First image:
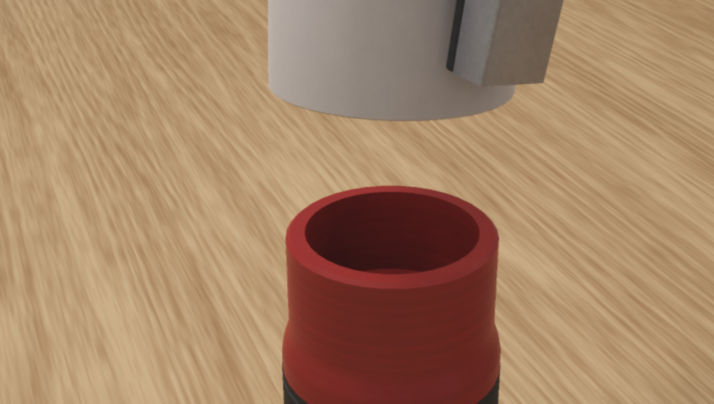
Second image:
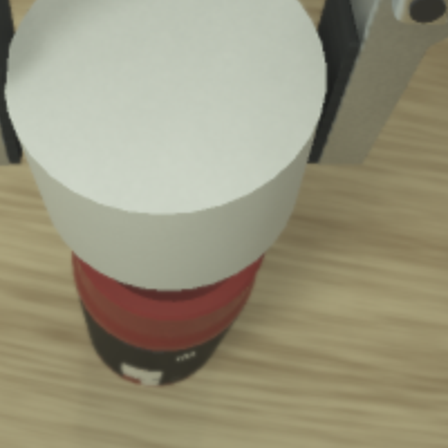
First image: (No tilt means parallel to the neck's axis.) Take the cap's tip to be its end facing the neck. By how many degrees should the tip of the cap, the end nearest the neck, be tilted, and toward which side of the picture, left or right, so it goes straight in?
2° to the right

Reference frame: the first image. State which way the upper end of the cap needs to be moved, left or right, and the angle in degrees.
Left, 2 degrees

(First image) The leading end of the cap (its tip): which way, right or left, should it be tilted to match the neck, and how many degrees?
Right, 2°

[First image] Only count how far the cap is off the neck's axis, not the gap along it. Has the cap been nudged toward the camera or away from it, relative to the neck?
Away from it

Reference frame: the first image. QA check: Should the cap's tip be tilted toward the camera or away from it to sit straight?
The tip should be tilted 6° away from the camera.
